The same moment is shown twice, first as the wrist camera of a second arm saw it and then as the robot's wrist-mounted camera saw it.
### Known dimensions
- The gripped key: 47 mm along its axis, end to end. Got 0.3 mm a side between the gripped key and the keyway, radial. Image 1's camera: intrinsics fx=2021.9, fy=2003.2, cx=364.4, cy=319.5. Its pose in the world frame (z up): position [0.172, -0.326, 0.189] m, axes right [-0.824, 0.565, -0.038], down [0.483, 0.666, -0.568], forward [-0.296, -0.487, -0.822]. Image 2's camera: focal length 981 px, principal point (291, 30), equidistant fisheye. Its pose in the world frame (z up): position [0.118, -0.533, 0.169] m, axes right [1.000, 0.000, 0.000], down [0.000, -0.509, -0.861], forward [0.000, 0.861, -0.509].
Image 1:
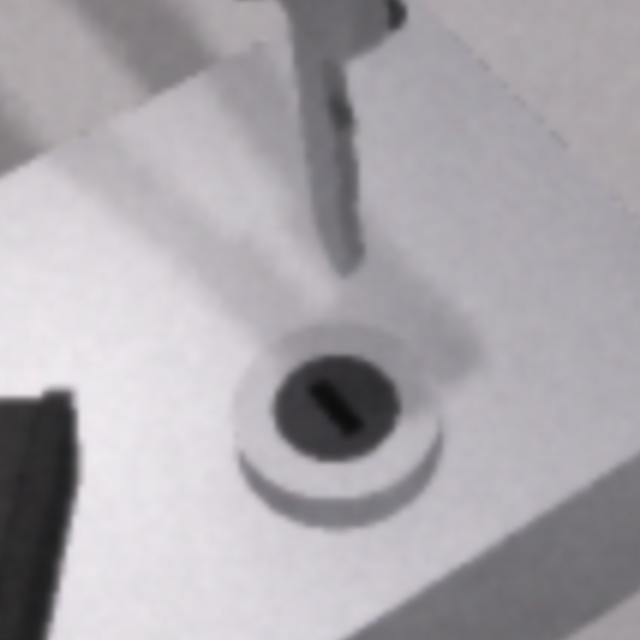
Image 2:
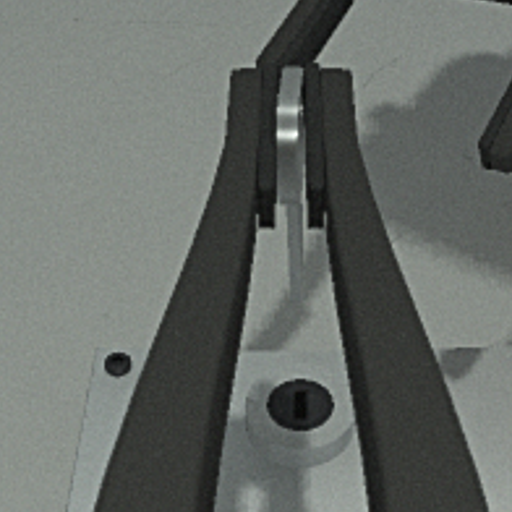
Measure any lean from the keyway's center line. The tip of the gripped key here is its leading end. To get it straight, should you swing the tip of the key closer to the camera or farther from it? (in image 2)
closer
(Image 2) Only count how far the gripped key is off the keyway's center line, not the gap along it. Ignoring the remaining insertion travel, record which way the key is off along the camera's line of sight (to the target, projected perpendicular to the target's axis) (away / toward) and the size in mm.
Away, 2.8 mm
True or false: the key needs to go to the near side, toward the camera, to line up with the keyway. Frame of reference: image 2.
True
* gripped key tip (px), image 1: (344, 266)
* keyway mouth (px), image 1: (336, 407)
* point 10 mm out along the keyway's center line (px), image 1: (331, 352)
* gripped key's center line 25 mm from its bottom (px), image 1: (321, 56)
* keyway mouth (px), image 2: (300, 404)
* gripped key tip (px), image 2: (297, 298)
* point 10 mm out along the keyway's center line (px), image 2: (300, 371)
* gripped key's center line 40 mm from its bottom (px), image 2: (291, 123)
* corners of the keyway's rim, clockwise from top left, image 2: (293, 390), (306, 390), (307, 419), (293, 419)
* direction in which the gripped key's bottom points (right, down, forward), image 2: [0.03, 0.81, 0.58]
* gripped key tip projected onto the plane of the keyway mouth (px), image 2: (297, 393)
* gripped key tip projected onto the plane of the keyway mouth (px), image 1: (357, 424)
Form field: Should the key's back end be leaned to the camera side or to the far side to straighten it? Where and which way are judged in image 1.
The back end should be leaned 5° to the camera side.
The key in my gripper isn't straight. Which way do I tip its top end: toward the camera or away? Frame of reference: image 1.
Toward the camera.
